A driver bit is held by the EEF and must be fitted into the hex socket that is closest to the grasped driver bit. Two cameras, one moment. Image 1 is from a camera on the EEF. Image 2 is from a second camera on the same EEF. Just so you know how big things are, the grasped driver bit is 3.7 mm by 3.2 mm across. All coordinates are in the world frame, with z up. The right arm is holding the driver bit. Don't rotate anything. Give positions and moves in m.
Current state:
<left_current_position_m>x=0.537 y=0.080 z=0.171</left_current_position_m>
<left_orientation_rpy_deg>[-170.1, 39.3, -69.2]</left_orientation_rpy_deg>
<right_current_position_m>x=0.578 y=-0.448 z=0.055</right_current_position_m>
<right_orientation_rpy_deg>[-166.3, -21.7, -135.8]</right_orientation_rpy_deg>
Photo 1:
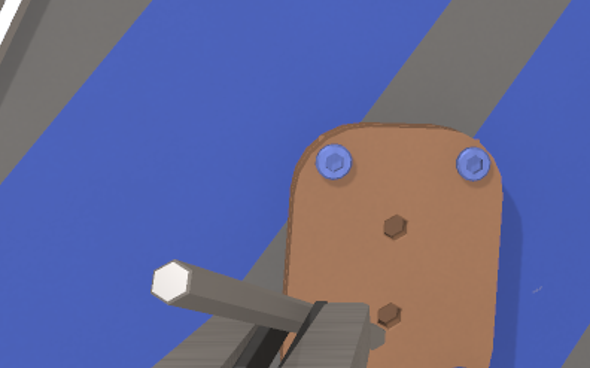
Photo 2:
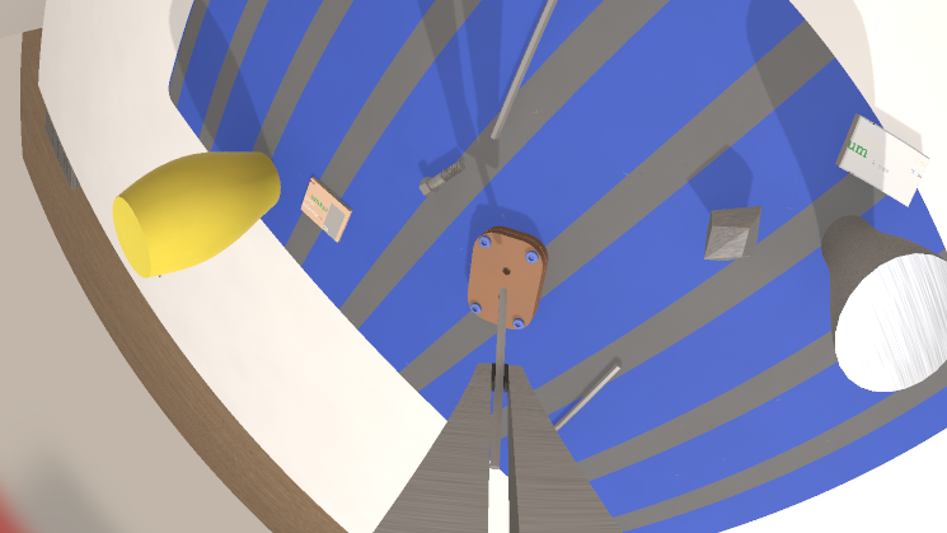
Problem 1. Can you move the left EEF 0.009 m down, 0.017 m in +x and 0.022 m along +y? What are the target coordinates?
x=0.554 y=0.102 z=0.162

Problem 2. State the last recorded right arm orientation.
[-166.3, -21.7, -135.8]
